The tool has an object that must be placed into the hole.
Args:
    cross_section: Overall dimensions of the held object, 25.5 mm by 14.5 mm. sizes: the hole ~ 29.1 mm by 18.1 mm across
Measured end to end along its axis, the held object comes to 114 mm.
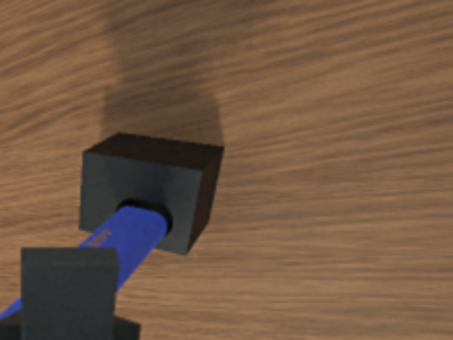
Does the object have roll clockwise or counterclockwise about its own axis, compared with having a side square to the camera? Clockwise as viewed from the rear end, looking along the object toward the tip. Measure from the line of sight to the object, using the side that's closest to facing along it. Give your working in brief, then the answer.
Across its tip, its midline runs from x=115, y=217 to x=166, y=229
Square to the camera, that would run from x=121, y=205 to x=160, y=241
So it's rolled about 34° counterclockwise
So: Counterclockwise

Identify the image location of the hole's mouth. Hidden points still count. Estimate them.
x=143, y=218

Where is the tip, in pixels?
x=140, y=223

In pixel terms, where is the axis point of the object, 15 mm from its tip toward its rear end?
x=128, y=235

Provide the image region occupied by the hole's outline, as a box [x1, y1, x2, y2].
[115, 198, 173, 238]

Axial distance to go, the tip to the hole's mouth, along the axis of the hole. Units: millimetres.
5.8 mm

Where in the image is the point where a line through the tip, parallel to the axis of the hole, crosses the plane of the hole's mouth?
x=144, y=219

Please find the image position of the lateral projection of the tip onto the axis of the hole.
x=139, y=222
